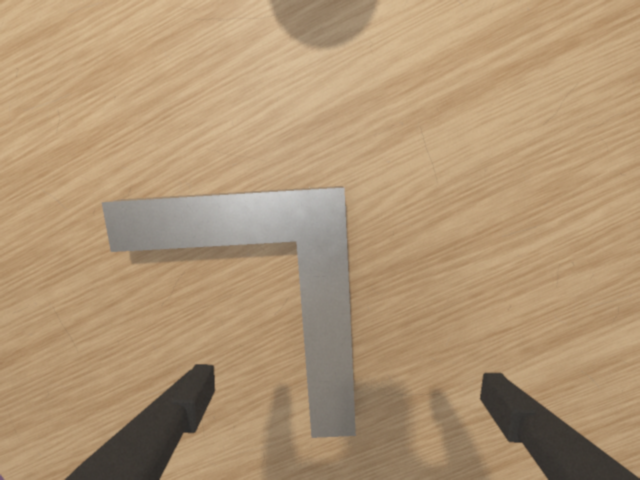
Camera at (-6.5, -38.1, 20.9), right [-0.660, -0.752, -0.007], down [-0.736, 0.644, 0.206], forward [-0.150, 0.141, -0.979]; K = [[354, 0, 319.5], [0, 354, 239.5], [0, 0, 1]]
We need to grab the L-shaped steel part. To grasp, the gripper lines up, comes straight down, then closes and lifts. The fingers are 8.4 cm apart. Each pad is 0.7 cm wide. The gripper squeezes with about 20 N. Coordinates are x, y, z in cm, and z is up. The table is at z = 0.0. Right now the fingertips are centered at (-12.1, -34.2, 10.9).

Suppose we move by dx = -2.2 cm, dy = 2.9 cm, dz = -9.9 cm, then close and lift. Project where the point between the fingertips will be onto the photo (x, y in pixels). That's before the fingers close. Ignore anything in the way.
(323, 338)

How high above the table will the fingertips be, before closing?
1.0 cm

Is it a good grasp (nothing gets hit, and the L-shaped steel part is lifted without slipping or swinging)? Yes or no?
No

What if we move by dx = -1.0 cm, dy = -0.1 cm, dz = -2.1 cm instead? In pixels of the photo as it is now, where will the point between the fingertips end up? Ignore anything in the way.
(361, 364)

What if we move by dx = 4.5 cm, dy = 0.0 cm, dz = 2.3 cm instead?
(230, 311)

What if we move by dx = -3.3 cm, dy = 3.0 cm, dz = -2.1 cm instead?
(340, 450)

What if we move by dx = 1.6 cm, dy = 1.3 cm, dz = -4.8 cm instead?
(294, 311)

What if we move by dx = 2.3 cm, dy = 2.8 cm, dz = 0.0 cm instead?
(232, 385)

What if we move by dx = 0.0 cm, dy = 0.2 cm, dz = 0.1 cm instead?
(343, 387)

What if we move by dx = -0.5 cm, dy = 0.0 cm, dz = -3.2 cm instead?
(350, 342)
